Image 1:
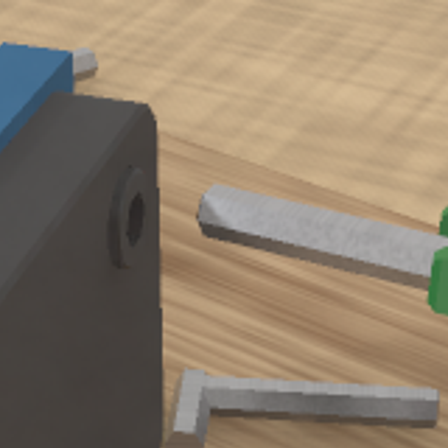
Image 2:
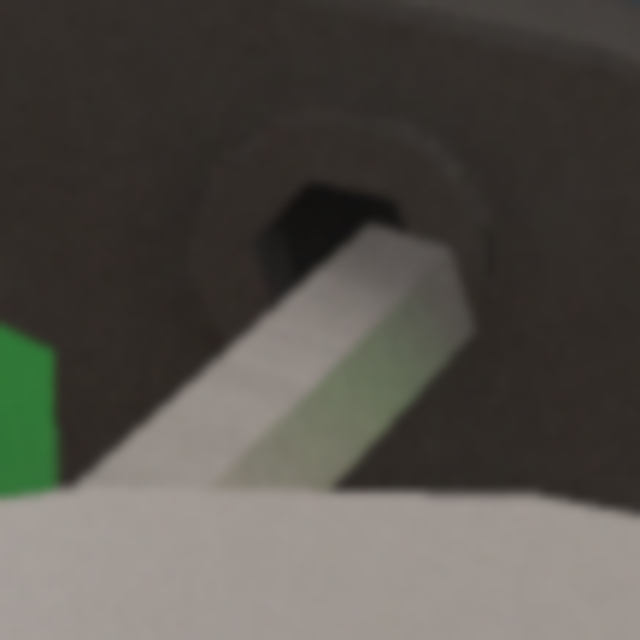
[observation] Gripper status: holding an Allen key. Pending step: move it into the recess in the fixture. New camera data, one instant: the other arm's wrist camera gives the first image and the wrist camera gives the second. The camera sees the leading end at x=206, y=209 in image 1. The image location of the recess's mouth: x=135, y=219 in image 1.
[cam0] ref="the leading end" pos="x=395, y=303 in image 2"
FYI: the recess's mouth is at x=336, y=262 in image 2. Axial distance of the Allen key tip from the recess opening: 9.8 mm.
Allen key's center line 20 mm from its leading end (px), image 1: x=333, y=239
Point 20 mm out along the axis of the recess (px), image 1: x=268, y=240
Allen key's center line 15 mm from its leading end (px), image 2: x=311, y=386
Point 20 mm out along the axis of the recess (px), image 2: x=298, y=391
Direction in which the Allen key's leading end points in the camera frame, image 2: [0.26, -0.08, 0.96]
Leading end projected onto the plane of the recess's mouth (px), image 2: x=409, y=244
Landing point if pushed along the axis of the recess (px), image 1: x=142, y=199
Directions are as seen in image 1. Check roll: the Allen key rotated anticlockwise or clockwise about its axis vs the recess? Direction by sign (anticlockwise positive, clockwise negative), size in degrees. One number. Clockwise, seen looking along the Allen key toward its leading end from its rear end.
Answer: -2
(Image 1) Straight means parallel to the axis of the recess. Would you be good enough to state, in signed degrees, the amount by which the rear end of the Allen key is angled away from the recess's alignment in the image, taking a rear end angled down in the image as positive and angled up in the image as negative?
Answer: +4°
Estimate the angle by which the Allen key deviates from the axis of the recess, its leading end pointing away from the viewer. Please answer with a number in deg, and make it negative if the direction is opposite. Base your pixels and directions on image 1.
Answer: +9
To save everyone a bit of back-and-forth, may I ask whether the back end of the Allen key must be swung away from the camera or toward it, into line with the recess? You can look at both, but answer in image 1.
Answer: Away
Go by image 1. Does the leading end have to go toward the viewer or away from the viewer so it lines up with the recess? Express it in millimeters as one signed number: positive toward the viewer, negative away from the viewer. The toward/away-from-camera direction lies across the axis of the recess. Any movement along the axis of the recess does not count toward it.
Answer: +1.9
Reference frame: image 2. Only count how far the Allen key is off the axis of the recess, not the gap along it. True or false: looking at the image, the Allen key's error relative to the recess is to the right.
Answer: True
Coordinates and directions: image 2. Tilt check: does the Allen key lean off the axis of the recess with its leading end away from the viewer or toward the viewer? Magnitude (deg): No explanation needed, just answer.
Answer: 0°
